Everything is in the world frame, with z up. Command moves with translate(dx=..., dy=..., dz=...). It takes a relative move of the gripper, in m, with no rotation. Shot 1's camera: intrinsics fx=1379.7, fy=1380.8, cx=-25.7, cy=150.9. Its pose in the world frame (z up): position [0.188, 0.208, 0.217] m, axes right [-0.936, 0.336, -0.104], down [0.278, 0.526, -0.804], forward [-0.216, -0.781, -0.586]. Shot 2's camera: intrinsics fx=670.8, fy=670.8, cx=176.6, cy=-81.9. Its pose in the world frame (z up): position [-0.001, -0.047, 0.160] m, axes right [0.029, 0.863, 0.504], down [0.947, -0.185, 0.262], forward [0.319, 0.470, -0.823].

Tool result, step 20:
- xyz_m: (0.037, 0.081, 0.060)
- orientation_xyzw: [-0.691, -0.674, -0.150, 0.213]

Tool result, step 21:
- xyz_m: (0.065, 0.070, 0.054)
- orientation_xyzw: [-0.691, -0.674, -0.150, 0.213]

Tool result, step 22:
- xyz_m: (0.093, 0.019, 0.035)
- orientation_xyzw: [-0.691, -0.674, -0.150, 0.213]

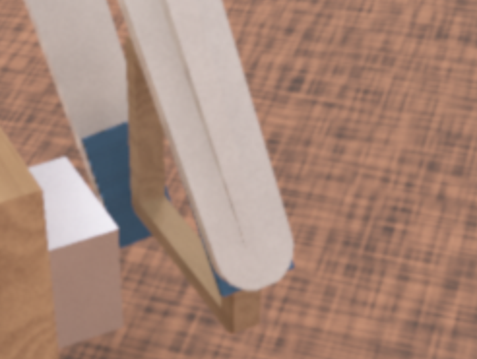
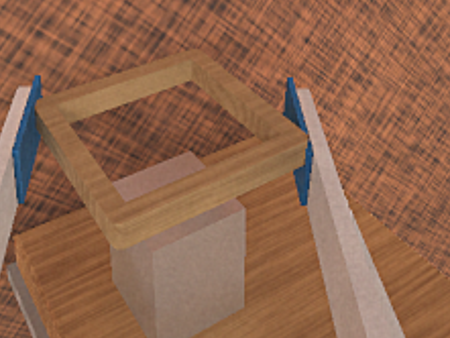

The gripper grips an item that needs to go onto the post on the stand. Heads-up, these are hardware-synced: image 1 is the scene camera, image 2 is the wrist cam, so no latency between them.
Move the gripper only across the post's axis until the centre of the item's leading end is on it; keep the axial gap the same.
translate(dx=0.000, dy=0.004, dz=-0.004)

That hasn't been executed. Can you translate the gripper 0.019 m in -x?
translate(dx=-0.019, dy=0.000, dz=0.000)

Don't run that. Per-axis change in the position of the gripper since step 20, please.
(0.056, -0.062, -0.025)
